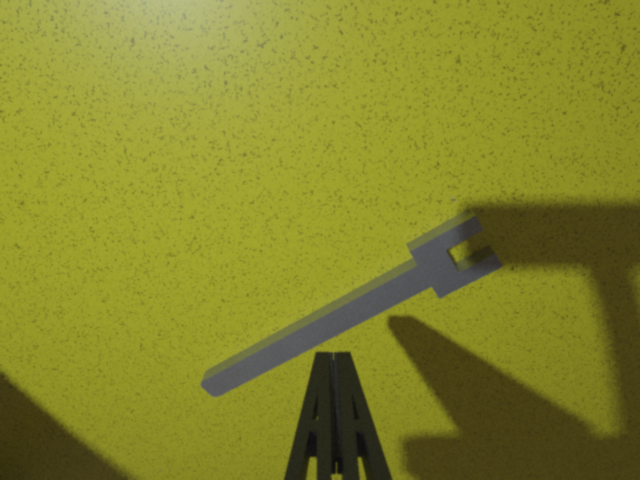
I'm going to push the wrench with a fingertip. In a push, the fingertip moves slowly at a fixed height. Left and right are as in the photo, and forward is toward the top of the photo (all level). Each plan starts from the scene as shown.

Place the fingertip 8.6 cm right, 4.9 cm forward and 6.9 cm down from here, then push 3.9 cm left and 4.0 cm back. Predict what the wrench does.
It slides along with almost no turn.

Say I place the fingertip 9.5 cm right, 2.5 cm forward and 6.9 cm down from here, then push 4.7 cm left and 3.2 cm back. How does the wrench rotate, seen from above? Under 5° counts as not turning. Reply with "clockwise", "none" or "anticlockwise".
none

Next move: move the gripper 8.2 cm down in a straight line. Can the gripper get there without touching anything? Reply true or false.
false

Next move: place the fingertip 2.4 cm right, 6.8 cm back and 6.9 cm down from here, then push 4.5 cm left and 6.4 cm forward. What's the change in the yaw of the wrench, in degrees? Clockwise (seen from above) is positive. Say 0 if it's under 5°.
34

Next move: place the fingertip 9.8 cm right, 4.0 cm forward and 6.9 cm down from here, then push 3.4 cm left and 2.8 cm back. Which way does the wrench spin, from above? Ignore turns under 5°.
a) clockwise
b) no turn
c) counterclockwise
b
